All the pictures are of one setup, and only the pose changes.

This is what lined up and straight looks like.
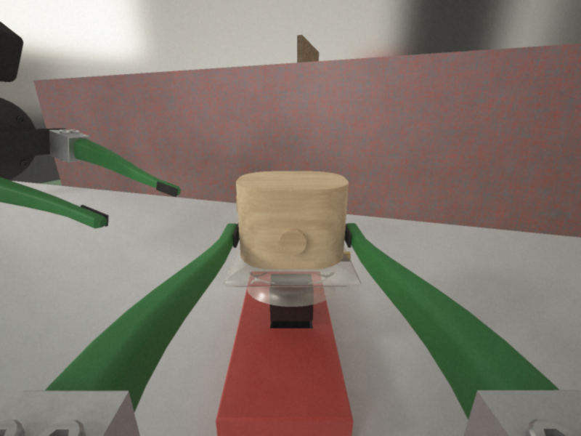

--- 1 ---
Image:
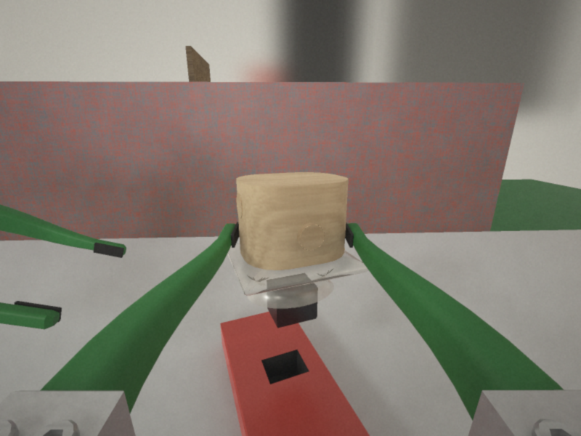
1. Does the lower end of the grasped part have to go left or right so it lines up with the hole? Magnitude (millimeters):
4 mm left

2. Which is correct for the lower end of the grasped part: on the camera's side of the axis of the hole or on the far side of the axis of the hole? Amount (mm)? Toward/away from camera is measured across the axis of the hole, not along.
3 mm to the far side

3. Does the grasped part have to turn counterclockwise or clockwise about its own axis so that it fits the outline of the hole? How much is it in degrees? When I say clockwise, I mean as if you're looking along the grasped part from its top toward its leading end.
1 degree counterclockwise

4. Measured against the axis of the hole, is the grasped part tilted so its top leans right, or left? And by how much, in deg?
0 degrees

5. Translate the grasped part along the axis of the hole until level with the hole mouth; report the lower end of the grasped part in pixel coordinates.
[291, 360]
